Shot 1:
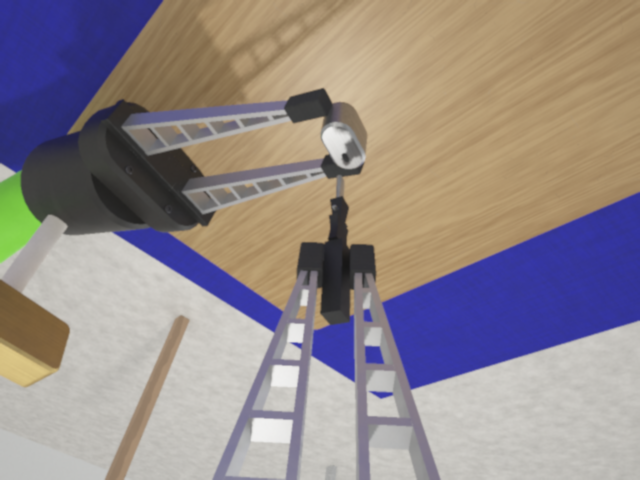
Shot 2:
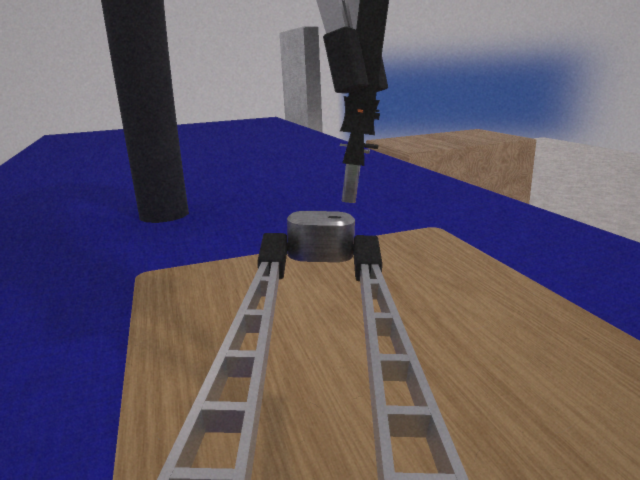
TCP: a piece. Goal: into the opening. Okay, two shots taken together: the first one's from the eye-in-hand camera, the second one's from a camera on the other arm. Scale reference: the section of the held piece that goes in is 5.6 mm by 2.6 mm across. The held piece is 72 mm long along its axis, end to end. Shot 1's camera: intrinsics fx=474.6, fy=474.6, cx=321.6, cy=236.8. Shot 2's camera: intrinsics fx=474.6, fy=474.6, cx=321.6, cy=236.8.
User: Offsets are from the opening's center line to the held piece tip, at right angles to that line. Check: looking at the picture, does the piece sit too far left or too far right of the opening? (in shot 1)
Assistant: Too far left

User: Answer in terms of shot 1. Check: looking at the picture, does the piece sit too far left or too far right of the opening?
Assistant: Too far left

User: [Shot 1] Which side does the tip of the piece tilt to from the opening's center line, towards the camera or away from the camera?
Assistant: towards

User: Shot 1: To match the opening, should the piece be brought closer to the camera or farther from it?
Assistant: Closer

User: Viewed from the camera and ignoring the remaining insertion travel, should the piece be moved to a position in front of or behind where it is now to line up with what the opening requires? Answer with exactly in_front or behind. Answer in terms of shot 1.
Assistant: in_front

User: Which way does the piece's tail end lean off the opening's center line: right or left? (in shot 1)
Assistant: right

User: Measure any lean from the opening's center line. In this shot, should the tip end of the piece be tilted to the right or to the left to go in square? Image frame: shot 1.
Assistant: It should be tilted to the right.

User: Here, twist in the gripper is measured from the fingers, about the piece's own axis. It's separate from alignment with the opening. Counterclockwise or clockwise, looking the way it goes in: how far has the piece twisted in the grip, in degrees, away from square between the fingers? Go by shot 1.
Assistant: counterclockwise, 23.3 degrees
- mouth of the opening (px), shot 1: x=345, y=157
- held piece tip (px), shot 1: x=340, y=178
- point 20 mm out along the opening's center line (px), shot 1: x=341, y=187
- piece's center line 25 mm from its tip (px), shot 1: x=339, y=220
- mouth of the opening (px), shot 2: x=334, y=217
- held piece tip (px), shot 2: x=348, y=201
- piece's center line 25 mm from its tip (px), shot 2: x=356, y=137
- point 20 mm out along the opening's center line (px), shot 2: x=336, y=168
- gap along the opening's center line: 7.8 mm
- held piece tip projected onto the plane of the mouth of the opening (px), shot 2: x=347, y=220
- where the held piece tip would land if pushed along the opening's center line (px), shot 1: x=342, y=167
